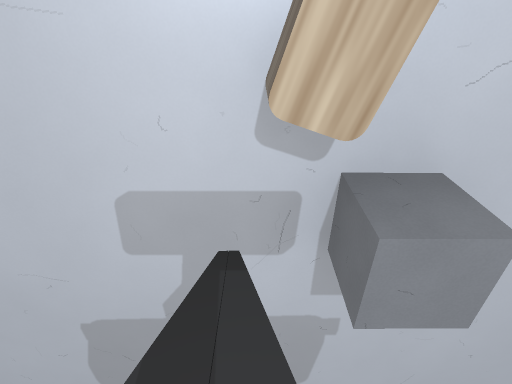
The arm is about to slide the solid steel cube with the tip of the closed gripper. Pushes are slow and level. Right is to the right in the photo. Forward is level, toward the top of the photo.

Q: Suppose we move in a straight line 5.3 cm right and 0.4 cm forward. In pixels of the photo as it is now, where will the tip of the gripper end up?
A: (382, 255)

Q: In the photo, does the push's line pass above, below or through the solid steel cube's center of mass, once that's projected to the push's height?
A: Through it

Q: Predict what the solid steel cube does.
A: It slides along with almost no turn.
